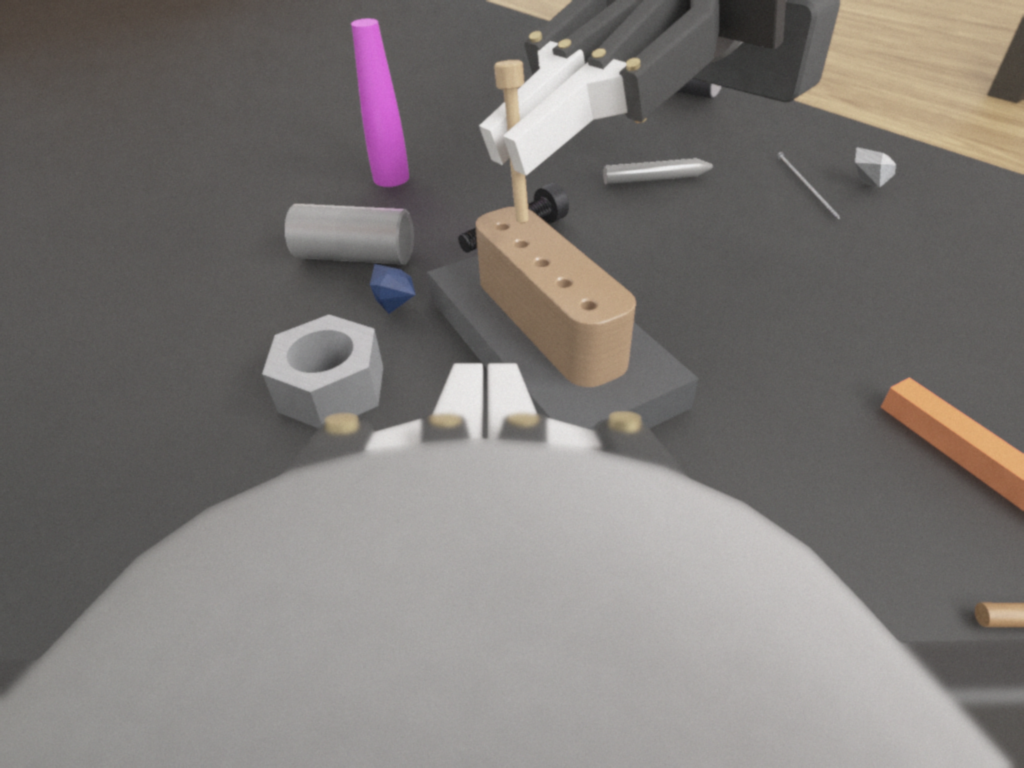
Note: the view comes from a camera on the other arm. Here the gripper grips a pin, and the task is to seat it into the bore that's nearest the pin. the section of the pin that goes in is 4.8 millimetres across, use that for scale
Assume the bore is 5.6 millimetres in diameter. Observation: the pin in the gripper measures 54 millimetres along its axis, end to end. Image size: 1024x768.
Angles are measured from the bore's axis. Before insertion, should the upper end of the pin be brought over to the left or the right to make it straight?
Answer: right
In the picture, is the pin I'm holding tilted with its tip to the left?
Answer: No
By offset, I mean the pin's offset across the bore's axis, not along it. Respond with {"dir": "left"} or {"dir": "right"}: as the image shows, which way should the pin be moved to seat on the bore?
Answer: {"dir": "left"}
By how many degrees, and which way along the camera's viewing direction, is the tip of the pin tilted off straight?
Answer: 8° toward the camera
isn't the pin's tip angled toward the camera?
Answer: yes
